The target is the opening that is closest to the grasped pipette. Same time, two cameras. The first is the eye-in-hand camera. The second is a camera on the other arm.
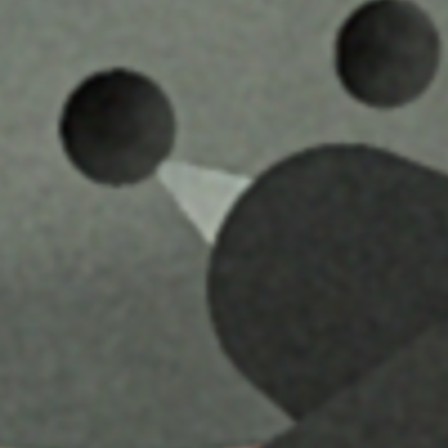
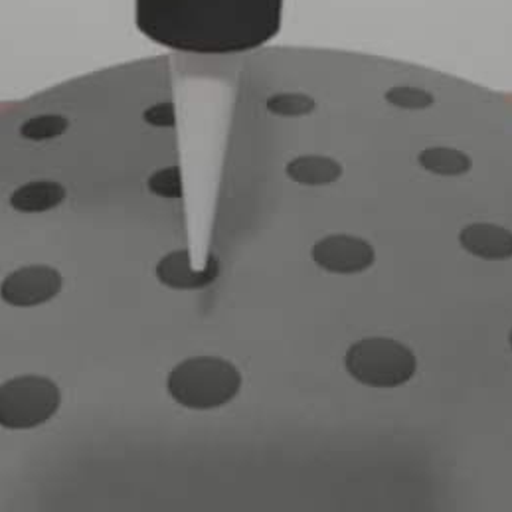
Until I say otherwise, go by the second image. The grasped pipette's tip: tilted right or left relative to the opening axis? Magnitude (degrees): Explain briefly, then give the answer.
Tip at (198, 266)
30 mm back along its center line: (204, 105)
If it were straight, that would be at (189, 108)
The difference has a component of 15.2 px right
At about 6.8 px/mm, that's 15.2 / 6.8 = 2.2 mm
Its back end leans asin(2.2 / 30) = 4° that way, so its tip points left
Final answer: 4° left
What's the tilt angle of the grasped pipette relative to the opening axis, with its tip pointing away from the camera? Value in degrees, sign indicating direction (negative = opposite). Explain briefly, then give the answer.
If it were straight, the grasped pipette would be seen about 51° from end-on
It's seen about 53° from end-on
Its back end leans 53 - 51 = 2° farther from the camera, so its tip points closer to the camera
Final answer: -2
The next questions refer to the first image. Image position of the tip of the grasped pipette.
(169, 172)
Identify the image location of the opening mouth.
(117, 127)
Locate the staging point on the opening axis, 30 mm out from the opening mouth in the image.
(175, 190)
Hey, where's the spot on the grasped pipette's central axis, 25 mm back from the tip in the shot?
(254, 226)
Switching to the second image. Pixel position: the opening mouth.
(203, 381)
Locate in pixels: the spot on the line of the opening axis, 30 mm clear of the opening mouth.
(194, 253)
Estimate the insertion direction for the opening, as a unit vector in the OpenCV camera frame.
[-0.03, 0.72, 0.69]
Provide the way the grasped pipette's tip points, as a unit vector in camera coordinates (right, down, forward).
[-0.10, 0.74, 0.66]
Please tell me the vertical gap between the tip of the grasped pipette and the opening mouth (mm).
26.5
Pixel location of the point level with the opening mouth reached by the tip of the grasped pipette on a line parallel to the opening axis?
(205, 378)
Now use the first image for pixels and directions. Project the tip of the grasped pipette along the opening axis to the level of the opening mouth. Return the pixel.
(119, 119)
